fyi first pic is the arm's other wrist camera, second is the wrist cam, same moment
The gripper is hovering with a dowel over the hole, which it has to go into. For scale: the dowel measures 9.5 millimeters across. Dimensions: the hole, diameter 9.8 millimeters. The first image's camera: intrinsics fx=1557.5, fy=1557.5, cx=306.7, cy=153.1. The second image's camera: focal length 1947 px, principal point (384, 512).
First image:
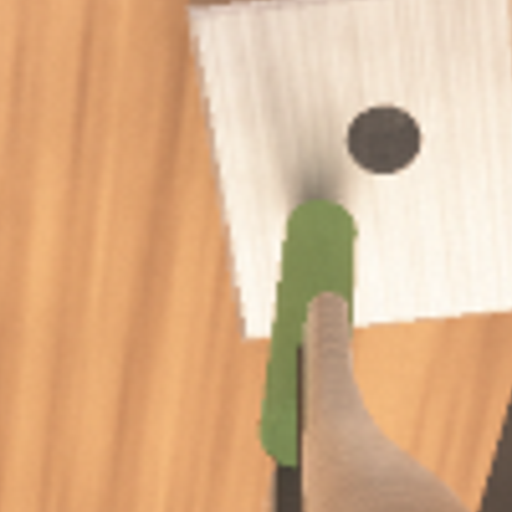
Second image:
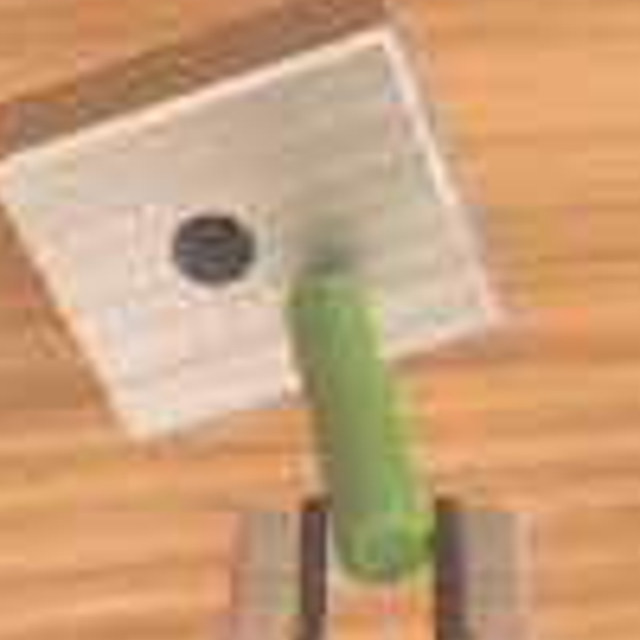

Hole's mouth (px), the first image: (383, 140)
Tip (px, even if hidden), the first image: (321, 227)
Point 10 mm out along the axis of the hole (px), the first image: (387, 170)
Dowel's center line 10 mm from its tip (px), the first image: (317, 268)
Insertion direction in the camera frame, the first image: [0.01, -0.38, 0.92]
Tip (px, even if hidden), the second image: (324, 303)
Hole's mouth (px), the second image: (213, 250)
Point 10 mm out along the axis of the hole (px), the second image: (211, 298)
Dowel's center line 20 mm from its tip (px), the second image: (350, 409)
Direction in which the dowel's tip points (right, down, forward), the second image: [-0.16, -0.65, 0.75]
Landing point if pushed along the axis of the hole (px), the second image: (323, 289)
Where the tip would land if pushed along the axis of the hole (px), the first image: (321, 217)

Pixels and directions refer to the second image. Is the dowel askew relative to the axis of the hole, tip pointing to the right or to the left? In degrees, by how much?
6 degrees left

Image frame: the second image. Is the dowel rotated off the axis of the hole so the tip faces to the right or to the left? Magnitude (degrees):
6 degrees left

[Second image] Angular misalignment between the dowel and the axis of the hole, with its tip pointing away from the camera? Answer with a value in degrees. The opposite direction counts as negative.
-1

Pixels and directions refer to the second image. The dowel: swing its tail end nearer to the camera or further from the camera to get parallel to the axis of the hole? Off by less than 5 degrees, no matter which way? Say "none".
none

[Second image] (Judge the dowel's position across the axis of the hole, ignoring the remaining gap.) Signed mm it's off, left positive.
-13 mm

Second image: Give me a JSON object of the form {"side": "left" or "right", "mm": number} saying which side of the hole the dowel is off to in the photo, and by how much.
{"side": "right", "mm": 13}

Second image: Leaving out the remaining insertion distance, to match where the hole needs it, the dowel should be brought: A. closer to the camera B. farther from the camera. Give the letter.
A

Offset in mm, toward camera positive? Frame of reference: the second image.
-5 mm
